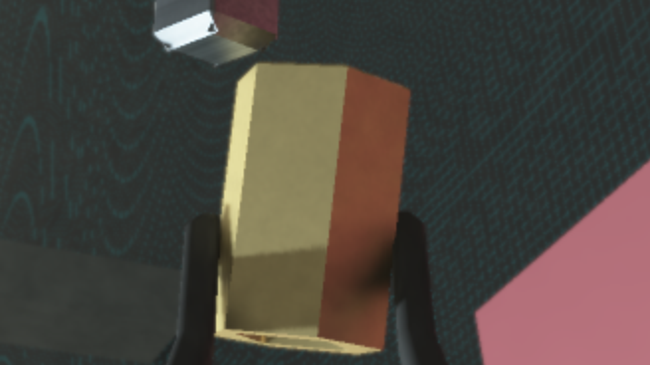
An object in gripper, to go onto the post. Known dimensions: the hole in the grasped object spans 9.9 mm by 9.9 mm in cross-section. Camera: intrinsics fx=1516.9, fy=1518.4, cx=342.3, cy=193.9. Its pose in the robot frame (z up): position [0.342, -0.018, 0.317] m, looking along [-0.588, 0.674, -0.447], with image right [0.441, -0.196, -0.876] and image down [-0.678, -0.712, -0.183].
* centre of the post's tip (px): (215, 49)
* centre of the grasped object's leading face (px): (323, 84)
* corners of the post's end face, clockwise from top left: (161, 49), (211, 29), (268, 50), (218, 69)
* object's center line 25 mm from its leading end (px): (296, 316)
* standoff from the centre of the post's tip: 1.3 mm
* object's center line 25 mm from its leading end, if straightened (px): (320, 313)
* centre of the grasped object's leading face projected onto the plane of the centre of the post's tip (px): (323, 72)
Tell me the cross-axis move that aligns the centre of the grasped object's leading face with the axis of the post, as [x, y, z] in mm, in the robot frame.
[-0.1, -0.5, 12.7]
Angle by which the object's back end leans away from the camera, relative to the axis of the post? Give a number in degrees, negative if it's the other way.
6
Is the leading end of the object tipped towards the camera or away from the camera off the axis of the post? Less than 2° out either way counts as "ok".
towards
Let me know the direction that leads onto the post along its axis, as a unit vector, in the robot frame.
[0.49, 0.87, 0.04]
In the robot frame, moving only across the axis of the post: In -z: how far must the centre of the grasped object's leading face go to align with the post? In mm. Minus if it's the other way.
-12.7
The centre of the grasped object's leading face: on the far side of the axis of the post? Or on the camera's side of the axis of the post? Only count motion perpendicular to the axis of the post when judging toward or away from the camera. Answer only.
far side
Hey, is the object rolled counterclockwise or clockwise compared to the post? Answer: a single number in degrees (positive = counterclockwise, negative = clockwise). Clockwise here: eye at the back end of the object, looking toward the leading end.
-30
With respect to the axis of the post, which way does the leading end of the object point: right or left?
right
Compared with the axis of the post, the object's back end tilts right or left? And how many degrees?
left, 5°
